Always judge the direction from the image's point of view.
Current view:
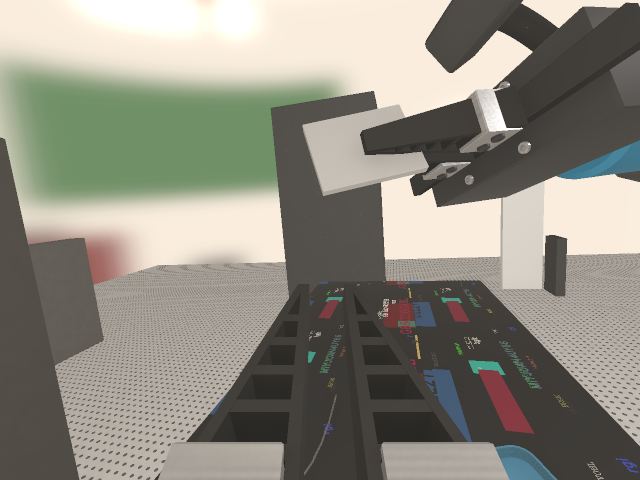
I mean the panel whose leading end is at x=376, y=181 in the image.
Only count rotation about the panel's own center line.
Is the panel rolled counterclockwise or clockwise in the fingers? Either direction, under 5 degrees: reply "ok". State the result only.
Counterclockwise
